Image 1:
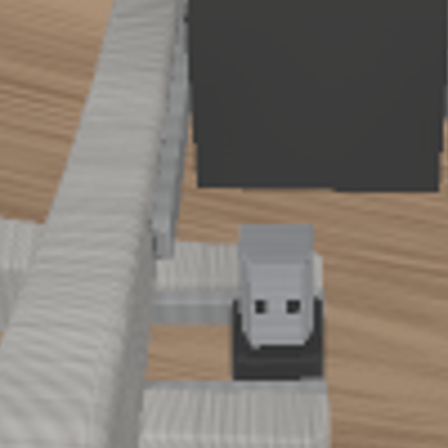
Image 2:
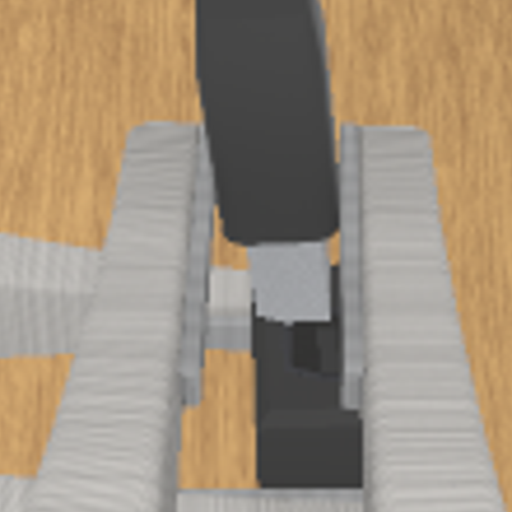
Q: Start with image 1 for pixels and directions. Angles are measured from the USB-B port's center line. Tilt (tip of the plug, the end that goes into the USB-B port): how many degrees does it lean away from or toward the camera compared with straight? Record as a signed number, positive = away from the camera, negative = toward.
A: 5°

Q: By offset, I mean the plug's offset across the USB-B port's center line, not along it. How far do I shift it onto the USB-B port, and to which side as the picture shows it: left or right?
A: 3.3 mm to the right

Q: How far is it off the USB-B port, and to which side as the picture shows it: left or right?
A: 3.3 mm to the left

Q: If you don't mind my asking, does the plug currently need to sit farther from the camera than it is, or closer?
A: farther
